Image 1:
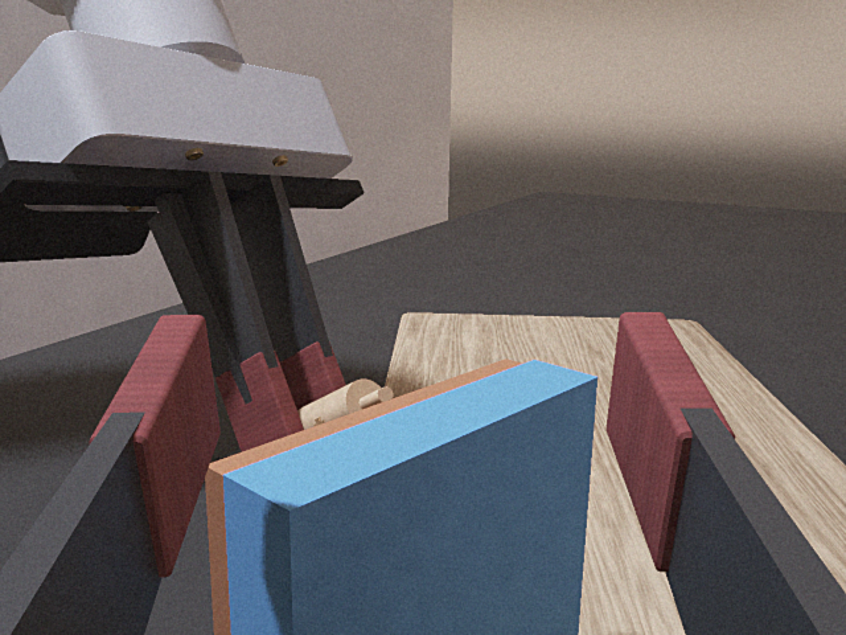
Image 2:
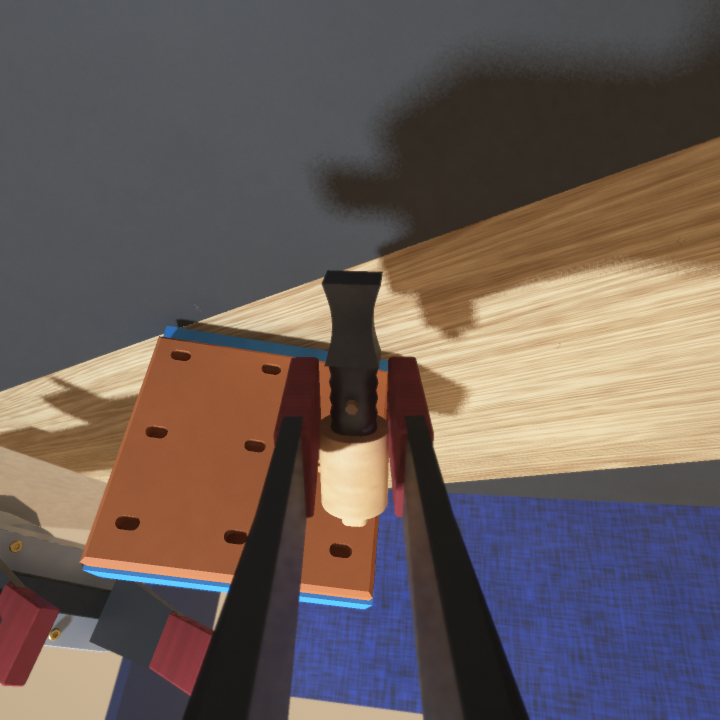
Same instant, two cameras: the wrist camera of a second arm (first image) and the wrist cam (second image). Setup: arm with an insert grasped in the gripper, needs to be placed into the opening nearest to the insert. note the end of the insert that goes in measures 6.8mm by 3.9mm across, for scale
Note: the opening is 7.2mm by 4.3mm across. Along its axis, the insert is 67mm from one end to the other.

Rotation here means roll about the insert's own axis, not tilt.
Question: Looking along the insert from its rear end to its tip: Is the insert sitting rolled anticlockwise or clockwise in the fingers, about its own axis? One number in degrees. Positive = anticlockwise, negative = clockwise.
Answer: -6
